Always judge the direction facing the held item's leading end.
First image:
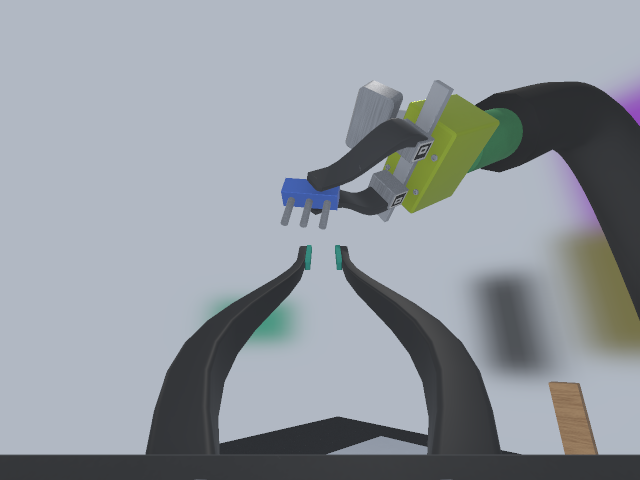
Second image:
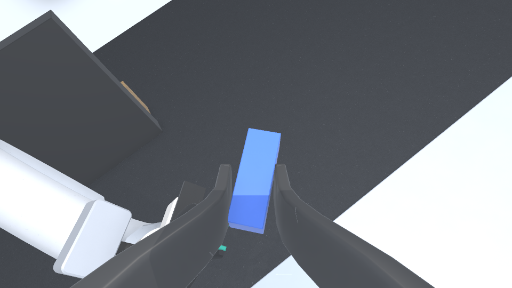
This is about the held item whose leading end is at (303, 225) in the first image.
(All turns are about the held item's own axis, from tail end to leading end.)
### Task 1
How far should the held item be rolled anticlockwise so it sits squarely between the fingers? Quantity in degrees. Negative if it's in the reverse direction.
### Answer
-12
